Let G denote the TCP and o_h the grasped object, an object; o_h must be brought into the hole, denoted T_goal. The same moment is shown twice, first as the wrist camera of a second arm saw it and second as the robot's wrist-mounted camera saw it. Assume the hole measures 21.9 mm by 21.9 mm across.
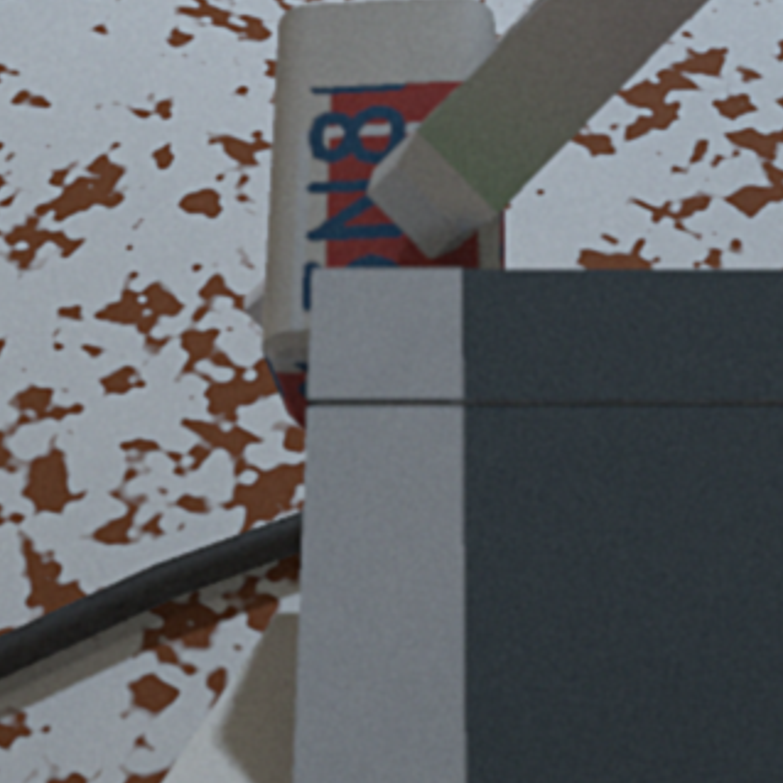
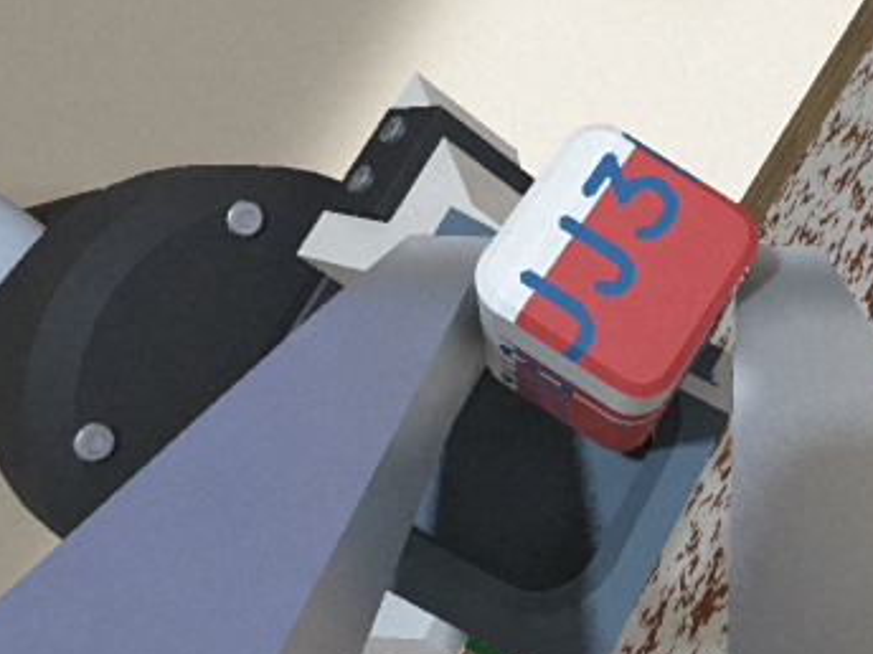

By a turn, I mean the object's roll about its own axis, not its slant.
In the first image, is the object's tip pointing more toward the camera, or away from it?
Toward

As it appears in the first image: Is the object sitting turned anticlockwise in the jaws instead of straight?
Yes

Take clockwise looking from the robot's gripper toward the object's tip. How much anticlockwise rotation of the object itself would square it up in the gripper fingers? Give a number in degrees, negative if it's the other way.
30.0

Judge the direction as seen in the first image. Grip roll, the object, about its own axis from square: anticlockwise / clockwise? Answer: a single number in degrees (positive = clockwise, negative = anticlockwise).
-30.0
